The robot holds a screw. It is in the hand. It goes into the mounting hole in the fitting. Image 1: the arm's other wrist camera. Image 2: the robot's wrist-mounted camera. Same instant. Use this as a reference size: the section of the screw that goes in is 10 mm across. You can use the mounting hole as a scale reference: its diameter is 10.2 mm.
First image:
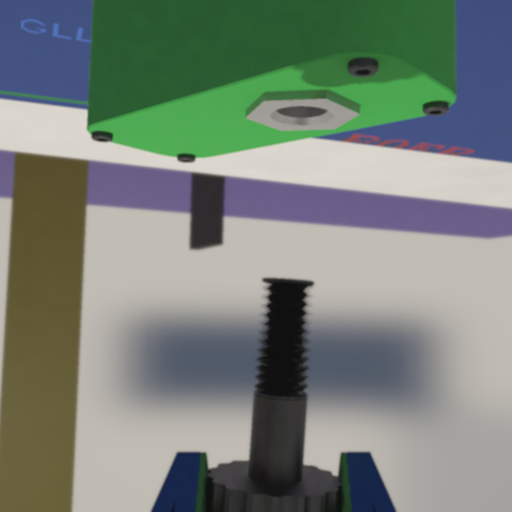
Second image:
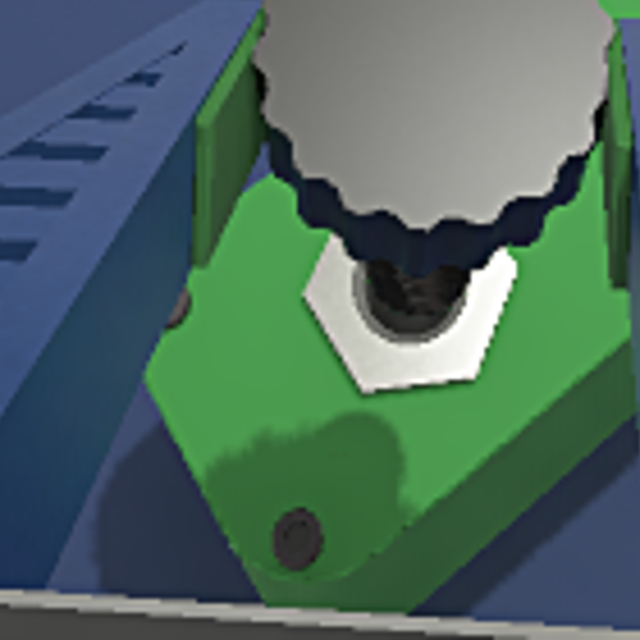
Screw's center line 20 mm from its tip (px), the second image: x=425, y=174
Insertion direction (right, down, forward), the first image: [0.02, -1.00, 0.09]
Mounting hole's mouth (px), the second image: x=411, y=280
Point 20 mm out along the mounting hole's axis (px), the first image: x=300, y=215
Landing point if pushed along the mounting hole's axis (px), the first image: x=291, y=102
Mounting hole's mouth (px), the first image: x=301, y=116
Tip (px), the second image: x=418, y=259
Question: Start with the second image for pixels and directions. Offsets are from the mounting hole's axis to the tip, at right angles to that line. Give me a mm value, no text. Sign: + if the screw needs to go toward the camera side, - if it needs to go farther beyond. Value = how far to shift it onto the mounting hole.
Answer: -8.4
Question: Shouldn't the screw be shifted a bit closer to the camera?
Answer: No
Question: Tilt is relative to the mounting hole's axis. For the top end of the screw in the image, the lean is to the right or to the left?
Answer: right
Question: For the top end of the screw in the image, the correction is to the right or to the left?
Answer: left
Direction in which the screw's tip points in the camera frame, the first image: [0.07, -0.99, 0.09]
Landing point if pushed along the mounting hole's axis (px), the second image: x=425, y=365
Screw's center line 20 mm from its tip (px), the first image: x=280, y=391
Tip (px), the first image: x=288, y=279
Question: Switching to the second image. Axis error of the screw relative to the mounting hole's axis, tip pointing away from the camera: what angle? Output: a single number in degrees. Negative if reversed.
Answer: 0
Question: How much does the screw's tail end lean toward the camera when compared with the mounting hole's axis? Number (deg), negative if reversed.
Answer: 0
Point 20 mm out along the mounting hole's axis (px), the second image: x=405, y=214
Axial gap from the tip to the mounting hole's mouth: 32.9 mm
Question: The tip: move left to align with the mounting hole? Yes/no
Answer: Yes
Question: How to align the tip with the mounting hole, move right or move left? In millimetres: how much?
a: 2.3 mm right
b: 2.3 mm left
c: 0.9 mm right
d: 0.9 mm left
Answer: d
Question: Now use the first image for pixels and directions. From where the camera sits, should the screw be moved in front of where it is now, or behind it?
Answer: behind
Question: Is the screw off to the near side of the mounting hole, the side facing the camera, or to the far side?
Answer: near
